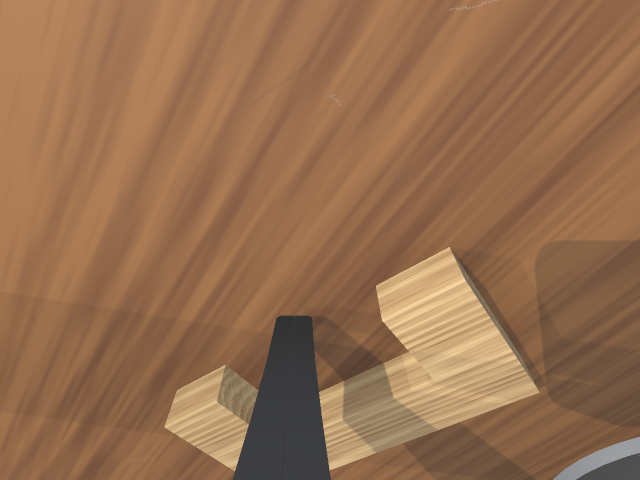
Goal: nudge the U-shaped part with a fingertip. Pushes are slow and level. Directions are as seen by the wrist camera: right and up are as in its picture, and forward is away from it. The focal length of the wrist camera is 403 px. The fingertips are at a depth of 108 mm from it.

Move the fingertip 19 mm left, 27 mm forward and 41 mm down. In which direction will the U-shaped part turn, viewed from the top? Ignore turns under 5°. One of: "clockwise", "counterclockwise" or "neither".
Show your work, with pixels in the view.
The push goes from [294, 321] to [242, 426].
In the view, it goes mostly down.
The center of mass is at [352, 399]. Projected to the push's height, it's at [352, 393].
The push's line passes left of the center of mass.
Pushing down, left of the center of mass, turns it counterclockwise.
Answer: counterclockwise

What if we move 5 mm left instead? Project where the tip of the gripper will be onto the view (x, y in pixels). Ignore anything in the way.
[276, 321]
